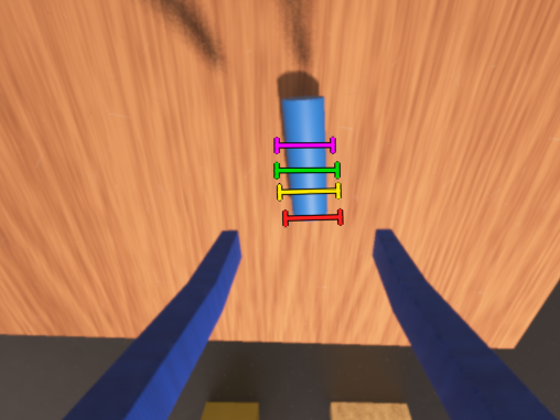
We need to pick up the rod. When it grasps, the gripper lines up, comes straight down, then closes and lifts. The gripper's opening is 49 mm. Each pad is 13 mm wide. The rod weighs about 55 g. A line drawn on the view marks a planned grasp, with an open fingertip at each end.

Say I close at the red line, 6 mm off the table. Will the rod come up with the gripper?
No.
